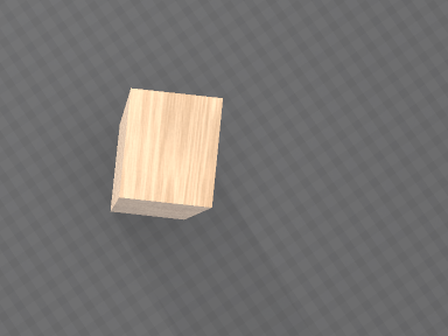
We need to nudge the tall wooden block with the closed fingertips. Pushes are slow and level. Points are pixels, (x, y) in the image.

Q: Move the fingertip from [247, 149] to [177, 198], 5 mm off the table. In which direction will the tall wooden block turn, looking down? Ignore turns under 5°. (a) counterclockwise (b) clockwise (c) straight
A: b
